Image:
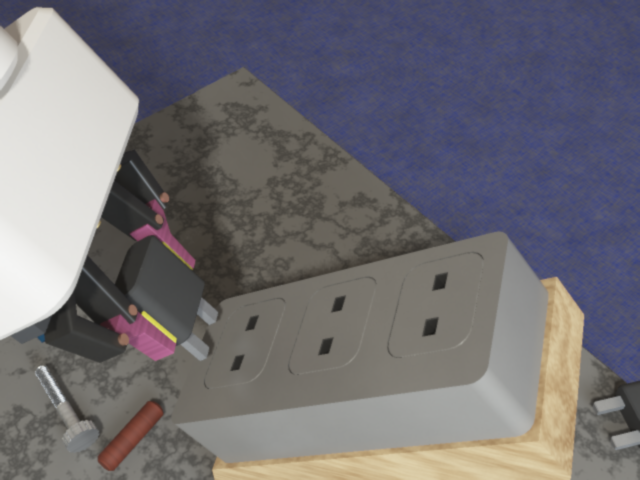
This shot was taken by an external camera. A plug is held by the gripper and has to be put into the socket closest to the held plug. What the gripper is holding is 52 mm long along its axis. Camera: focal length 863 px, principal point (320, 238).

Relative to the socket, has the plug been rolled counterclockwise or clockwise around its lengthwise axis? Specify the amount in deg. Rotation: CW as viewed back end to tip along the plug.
13° counterclockwise
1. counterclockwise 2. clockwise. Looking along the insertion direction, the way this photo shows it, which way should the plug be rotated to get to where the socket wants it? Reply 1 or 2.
2
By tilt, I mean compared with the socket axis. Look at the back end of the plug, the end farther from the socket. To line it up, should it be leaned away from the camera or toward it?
Toward it
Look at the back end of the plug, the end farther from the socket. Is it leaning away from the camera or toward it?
Away
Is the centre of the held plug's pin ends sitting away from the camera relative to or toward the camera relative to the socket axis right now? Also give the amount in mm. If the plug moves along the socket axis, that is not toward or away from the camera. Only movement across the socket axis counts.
12.2 mm away
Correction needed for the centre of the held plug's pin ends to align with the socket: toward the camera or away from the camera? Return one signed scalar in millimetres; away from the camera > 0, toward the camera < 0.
-12.2
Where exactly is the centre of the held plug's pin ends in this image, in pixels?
(210, 336)
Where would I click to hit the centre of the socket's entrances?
(244, 342)
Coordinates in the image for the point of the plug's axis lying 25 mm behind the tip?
(172, 304)
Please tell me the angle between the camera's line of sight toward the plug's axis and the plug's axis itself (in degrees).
61
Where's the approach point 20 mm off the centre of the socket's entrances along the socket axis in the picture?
(216, 317)
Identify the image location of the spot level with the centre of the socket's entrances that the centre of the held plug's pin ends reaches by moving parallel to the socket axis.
(221, 346)
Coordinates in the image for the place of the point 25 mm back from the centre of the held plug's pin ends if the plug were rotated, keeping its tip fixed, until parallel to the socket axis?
(173, 304)
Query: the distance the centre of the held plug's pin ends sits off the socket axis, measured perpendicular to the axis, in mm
14.9
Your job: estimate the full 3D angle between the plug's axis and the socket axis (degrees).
3
